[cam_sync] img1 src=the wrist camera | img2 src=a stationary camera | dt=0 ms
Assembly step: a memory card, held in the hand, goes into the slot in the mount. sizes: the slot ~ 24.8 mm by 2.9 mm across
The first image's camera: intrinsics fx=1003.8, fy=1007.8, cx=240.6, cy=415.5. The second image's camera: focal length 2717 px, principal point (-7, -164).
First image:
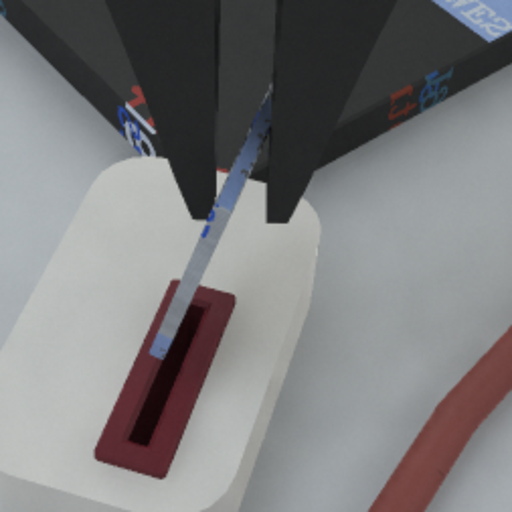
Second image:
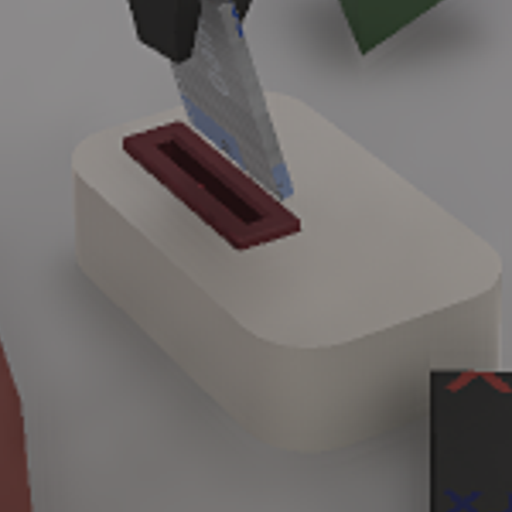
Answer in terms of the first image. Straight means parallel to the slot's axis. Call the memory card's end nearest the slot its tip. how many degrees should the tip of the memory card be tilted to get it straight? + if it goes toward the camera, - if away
+6°
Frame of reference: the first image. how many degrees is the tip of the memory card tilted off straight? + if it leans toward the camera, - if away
-6°
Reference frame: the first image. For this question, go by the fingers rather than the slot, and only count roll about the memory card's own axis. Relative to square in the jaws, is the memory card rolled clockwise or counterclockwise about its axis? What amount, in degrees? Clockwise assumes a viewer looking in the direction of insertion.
clockwise, 17°
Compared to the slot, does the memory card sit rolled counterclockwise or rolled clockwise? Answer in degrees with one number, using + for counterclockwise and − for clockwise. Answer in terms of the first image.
-1
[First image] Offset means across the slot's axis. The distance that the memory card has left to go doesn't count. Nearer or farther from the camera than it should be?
farther
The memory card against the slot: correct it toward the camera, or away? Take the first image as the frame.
toward the camera
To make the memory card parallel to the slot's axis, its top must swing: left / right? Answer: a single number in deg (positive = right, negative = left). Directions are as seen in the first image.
-15
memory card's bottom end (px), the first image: (186, 290)
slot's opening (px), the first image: (168, 368)
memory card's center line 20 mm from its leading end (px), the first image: (227, 200)
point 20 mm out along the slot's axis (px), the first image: (164, 274)
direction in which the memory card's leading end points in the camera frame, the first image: [-0.29, 0.44, 0.85]
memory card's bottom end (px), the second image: (241, 158)
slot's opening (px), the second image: (208, 177)
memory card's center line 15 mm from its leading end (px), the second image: (212, 71)
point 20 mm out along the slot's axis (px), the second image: (206, 48)
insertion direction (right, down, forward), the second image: [0.05, 0.91, 0.40]
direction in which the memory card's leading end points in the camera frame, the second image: [0.30, 0.82, 0.49]
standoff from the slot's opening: 7.2 mm
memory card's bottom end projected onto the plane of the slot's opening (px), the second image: (242, 204)
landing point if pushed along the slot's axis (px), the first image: (186, 322)
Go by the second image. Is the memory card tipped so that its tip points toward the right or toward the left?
Its tip points toward the right.
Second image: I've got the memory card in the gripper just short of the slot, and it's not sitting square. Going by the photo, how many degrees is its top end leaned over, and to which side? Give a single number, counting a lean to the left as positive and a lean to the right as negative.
14°
